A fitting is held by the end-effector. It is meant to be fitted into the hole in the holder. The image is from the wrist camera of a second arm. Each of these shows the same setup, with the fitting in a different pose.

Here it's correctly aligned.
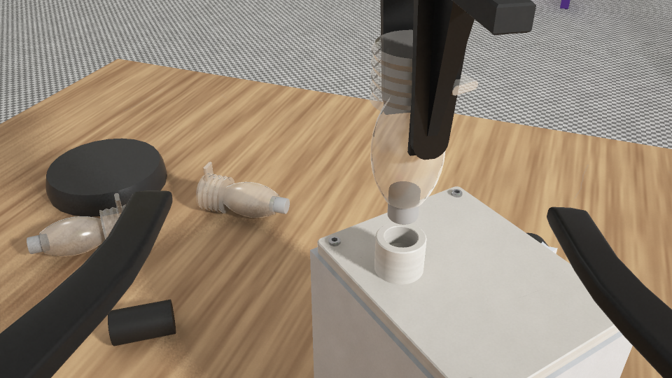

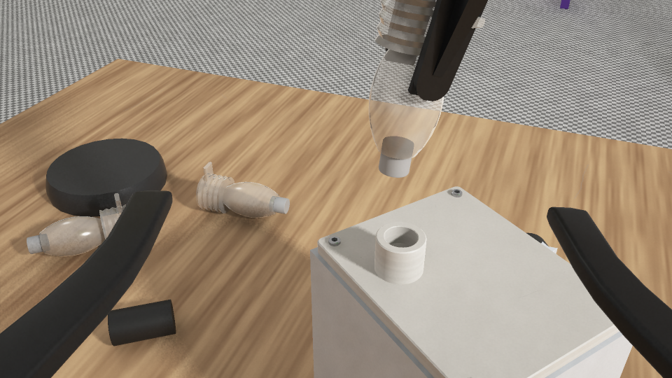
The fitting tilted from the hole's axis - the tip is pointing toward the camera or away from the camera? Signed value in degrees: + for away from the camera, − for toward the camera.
-7
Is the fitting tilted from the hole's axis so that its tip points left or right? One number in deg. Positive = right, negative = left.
-6
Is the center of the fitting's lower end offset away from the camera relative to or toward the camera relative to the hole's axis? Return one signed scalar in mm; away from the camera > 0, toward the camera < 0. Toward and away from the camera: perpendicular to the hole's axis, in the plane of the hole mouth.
8.1
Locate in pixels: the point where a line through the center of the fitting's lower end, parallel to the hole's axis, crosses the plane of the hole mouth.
(390, 221)
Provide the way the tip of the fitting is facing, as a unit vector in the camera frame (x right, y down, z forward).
[-0.11, 0.88, 0.46]

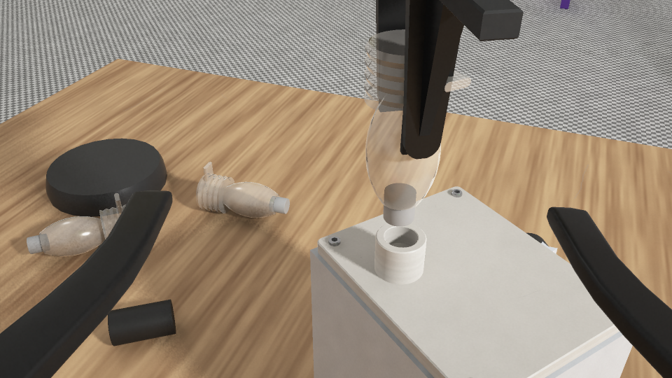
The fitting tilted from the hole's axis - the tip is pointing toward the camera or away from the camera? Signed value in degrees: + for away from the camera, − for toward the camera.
-2
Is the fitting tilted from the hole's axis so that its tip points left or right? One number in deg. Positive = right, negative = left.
0
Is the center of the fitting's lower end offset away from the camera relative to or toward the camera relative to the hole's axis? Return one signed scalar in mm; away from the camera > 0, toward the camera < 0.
-2.2
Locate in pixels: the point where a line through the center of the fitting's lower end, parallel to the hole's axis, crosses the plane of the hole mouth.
(397, 240)
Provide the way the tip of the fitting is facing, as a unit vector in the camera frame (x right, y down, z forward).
[0.00, 0.85, 0.53]

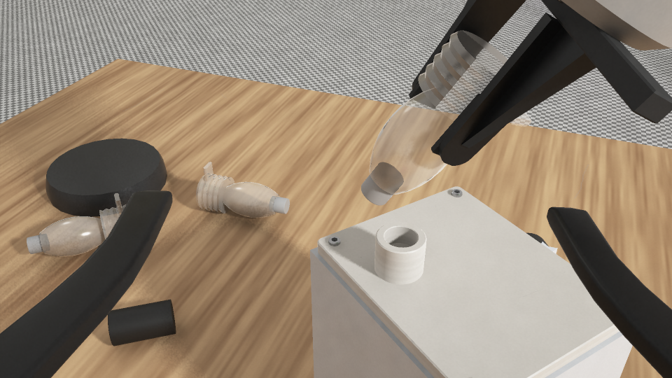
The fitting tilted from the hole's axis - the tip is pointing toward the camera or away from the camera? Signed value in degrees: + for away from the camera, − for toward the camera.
2
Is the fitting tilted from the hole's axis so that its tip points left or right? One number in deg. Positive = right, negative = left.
-32
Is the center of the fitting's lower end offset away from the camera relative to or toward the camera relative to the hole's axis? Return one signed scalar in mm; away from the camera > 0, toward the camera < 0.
4.3
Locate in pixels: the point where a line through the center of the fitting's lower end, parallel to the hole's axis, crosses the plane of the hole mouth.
(371, 227)
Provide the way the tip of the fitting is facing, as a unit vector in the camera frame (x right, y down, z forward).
[-0.52, 0.66, 0.54]

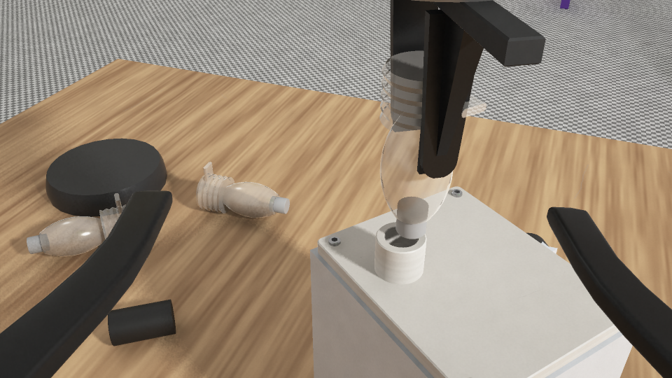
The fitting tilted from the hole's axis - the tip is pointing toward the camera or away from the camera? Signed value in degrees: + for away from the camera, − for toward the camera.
0
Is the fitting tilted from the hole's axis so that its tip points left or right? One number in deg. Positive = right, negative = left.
0
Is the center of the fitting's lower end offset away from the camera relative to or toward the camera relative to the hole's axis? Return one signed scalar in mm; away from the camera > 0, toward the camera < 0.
1.3
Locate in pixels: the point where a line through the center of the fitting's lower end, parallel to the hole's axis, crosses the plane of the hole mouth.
(410, 234)
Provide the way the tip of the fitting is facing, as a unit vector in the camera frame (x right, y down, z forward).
[0.00, 0.83, 0.56]

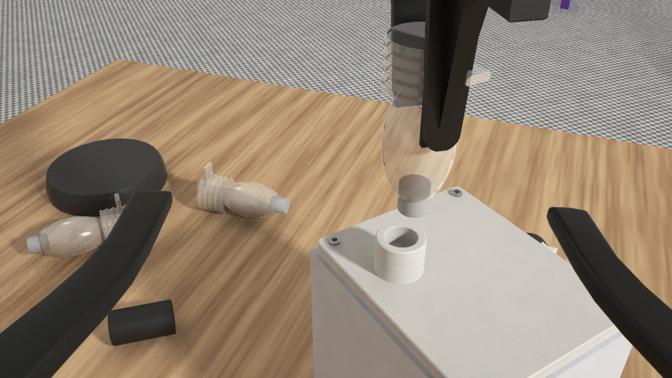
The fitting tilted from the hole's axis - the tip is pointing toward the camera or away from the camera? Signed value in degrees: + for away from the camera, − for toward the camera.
0
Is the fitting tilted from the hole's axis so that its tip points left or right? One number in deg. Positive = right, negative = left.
0
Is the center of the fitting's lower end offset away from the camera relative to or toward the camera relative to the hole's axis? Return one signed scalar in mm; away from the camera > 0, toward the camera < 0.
1.2
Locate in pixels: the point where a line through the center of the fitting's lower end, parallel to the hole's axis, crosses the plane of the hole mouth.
(410, 235)
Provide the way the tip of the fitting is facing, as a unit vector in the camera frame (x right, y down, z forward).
[0.00, 0.83, 0.56]

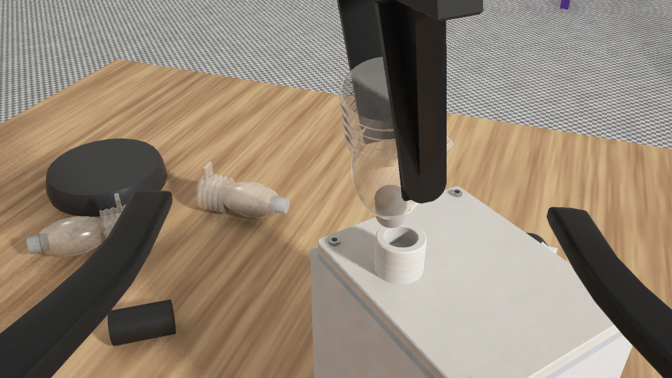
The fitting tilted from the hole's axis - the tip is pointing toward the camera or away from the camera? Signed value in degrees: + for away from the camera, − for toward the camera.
21
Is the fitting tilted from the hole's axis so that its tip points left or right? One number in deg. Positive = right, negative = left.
3
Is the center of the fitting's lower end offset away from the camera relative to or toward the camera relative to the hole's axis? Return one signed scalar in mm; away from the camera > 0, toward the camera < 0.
-1.2
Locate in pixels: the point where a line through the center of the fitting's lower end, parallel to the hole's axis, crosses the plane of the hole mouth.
(389, 237)
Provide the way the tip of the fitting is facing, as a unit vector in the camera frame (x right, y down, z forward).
[0.09, 0.58, 0.81]

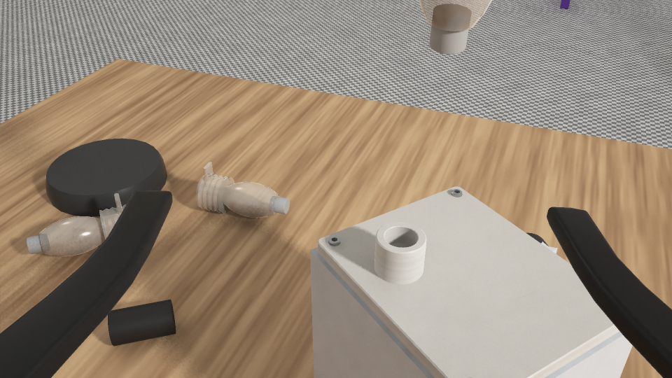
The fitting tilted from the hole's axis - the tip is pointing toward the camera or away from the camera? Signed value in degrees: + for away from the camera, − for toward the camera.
5
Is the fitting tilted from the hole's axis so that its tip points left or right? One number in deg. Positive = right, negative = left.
-2
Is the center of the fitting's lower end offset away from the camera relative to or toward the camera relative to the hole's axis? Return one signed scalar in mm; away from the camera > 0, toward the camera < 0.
3.3
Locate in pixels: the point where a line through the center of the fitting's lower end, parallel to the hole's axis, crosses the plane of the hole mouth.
(427, 233)
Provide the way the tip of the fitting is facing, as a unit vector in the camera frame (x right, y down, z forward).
[-0.02, 0.78, 0.63]
